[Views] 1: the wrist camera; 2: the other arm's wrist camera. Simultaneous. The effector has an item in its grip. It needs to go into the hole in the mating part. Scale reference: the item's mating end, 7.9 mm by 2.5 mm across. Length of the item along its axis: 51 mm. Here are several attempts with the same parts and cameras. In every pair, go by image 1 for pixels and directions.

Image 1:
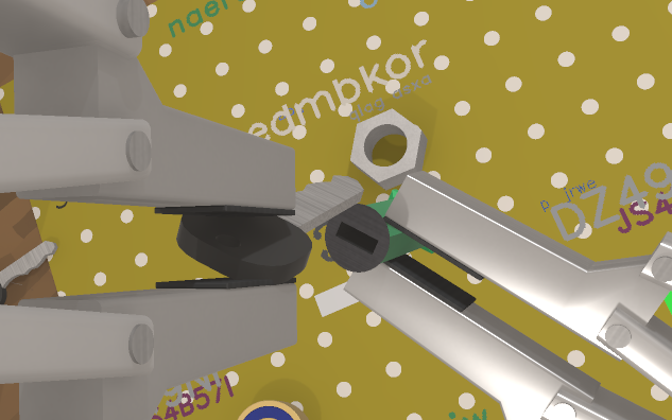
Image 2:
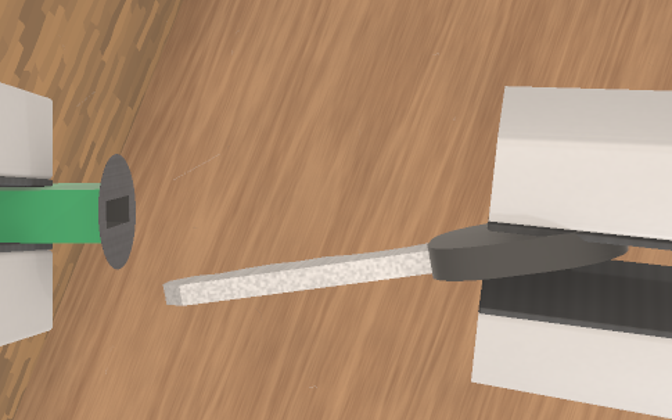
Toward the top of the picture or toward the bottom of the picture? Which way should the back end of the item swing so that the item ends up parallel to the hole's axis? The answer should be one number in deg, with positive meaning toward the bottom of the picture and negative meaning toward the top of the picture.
-8
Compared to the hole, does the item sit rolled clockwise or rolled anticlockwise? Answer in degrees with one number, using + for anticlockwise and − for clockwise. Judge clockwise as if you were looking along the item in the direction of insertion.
1
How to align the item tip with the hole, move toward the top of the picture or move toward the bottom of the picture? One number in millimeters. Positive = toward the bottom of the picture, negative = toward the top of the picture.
10.7
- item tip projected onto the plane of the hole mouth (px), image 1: (359, 182)
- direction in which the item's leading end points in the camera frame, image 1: [0.50, -0.29, 0.82]
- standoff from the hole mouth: 4.7 mm

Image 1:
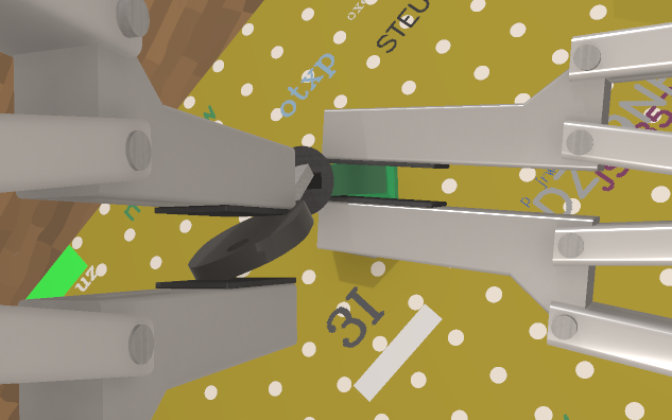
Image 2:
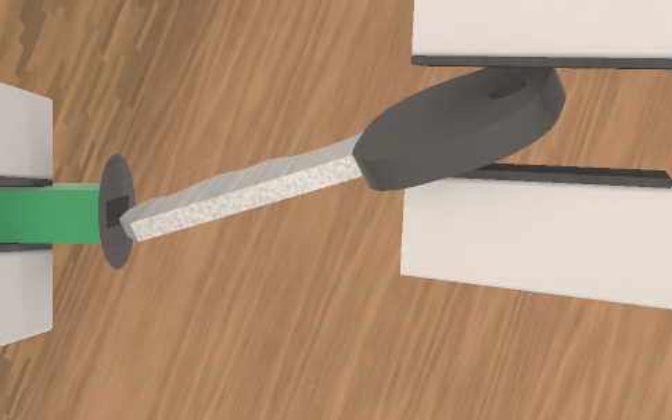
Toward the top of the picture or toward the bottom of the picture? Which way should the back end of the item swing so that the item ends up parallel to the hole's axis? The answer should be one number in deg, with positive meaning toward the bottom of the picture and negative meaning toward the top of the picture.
-15
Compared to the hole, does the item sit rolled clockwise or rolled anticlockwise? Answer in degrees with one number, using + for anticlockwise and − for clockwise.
20
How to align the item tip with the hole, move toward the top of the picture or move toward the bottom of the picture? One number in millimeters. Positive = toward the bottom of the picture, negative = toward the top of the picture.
1.5
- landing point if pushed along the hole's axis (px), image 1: (297, 173)
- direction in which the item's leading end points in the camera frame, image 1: [0.22, -0.35, 0.91]
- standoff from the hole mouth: 0.9 mm

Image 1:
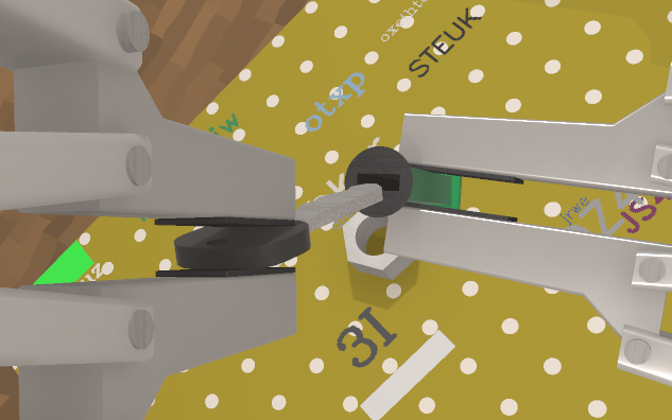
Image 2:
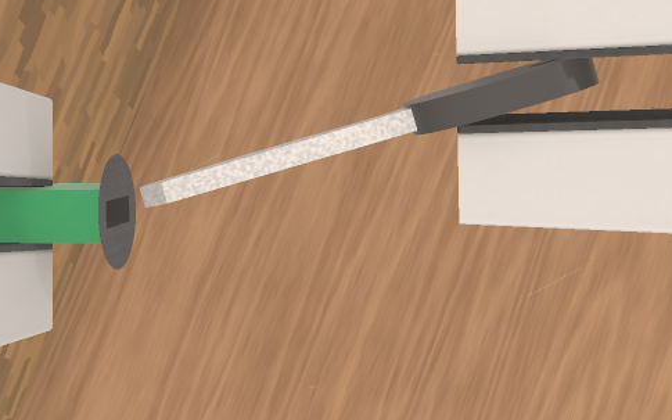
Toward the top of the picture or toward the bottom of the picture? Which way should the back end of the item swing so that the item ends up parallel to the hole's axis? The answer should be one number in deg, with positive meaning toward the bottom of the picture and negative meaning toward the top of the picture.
-16
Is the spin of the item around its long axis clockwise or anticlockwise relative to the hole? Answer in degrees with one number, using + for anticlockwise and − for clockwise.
2
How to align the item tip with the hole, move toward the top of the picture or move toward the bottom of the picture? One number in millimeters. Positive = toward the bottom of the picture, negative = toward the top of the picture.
-1.7
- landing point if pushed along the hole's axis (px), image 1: (377, 190)
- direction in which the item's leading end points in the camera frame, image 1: [0.60, -0.27, 0.76]
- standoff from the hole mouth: 3.3 mm

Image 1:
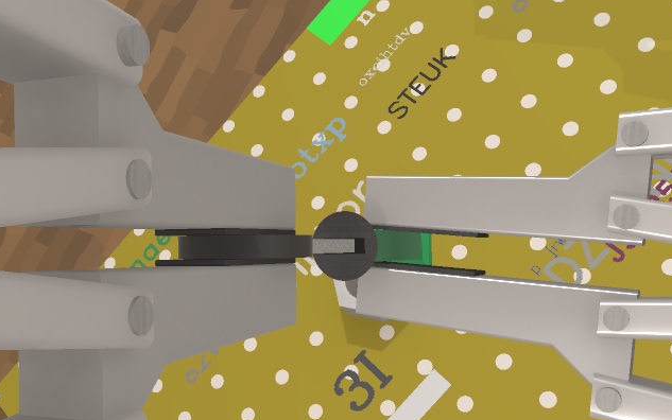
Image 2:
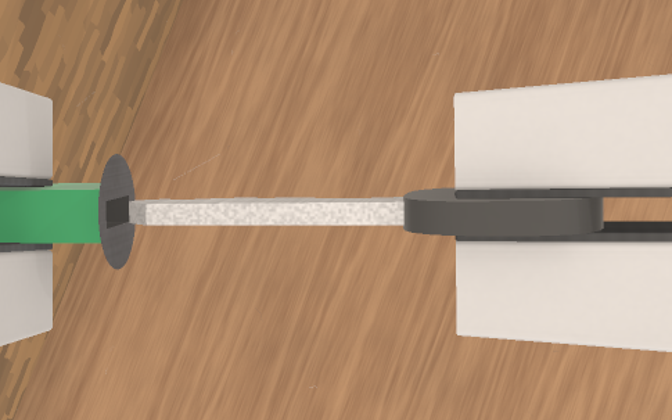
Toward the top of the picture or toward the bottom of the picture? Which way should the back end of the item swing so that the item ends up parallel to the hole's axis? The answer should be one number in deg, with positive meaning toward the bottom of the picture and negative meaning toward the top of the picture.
0
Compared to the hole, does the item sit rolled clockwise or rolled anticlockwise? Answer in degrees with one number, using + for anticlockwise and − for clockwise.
0
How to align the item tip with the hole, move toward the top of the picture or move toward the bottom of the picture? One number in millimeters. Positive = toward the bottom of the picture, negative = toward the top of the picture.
0.0
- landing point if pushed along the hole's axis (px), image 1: (344, 246)
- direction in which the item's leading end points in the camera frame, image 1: [0.45, -0.02, 0.89]
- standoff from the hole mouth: 1.8 mm
